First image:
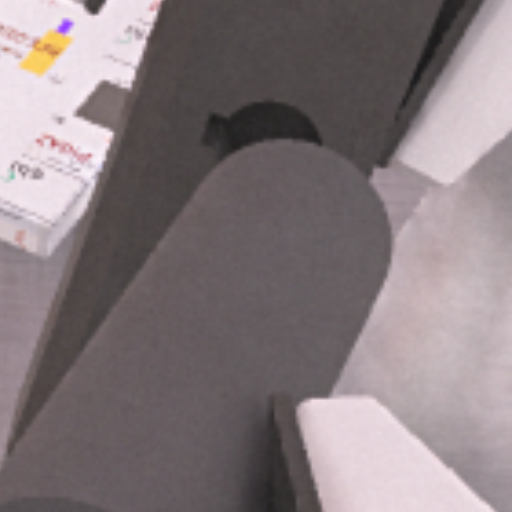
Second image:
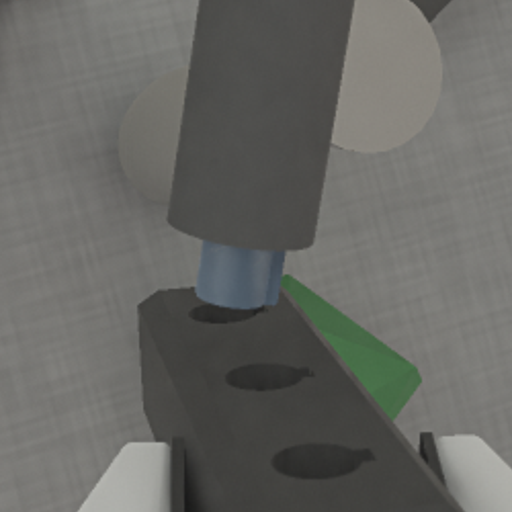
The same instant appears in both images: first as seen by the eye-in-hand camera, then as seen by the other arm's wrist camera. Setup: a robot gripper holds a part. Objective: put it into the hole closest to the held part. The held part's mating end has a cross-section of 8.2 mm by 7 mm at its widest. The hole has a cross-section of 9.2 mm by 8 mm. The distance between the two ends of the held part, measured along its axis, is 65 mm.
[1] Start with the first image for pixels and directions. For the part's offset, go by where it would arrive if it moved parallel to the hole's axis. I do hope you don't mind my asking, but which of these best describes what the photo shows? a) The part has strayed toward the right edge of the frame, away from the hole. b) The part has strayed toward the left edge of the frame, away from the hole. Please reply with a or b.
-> a

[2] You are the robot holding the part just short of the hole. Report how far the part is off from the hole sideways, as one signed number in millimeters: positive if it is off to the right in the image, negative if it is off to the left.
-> +3.2 mm

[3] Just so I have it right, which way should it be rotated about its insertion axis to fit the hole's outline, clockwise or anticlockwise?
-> Anticlockwise

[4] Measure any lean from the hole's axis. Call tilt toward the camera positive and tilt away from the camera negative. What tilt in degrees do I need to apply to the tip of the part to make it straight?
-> +3°

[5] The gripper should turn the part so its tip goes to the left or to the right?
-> So the tip goes to the left.
